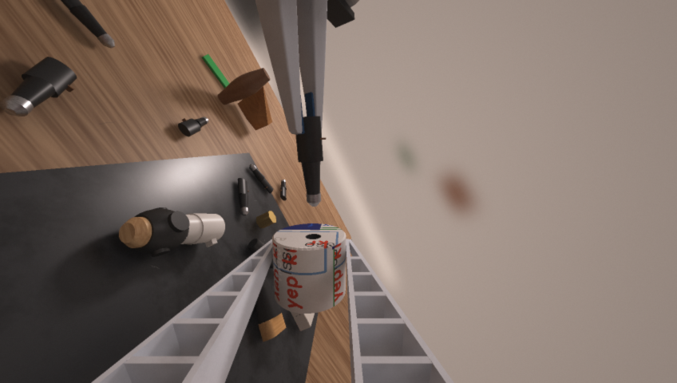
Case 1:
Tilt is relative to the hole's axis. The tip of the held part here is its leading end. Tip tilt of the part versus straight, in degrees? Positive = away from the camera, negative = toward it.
+6°
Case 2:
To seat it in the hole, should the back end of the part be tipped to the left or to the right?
right
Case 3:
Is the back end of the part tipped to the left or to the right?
left
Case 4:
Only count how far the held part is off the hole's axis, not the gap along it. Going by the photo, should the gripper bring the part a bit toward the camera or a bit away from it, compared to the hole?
A bit away from the camera, 7.0 mm.
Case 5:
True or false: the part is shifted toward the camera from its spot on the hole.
True
